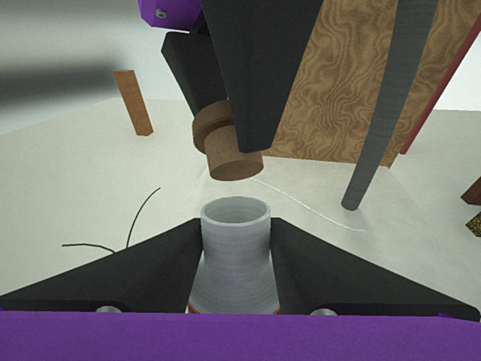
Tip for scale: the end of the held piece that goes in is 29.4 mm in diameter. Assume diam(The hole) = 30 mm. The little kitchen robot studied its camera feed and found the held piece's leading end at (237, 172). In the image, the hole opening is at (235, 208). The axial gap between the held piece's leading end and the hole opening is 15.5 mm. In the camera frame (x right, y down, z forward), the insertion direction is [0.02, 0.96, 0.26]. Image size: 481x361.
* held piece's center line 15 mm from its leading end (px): (232, 146)
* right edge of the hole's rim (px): (266, 207)
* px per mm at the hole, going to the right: 2.1
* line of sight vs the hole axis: 66 degrees
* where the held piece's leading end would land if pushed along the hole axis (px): (237, 200)
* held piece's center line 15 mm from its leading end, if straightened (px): (236, 142)
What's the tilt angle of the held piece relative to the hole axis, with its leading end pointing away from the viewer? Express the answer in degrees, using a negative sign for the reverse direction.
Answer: -34
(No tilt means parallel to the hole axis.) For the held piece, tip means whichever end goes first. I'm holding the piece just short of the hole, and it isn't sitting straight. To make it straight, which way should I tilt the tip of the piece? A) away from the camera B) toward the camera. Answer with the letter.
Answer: A
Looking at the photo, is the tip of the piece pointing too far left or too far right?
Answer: It's pointing too far right.
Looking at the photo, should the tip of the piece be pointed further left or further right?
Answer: It should be pointed further left.
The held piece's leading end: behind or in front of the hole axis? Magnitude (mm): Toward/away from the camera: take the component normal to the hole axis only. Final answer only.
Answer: behind, 10.3 mm
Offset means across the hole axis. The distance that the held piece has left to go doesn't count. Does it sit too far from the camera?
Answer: Yes.
